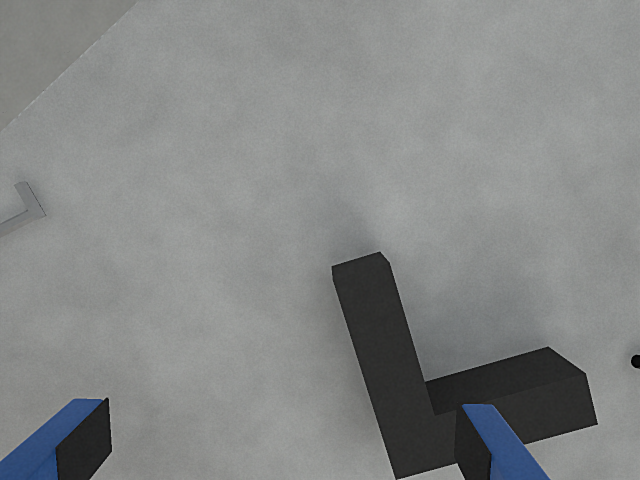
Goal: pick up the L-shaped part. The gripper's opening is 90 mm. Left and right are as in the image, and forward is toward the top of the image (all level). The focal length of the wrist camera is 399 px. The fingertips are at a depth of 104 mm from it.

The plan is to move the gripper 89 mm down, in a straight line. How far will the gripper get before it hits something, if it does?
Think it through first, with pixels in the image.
Path of the gripper's tip: (282, 427) to (301, 316)
Height above the table: 96 mm to 7 mm
After 68 mm, a finger hits the L-shaped part at (405, 317).
Answer: About 68 mm
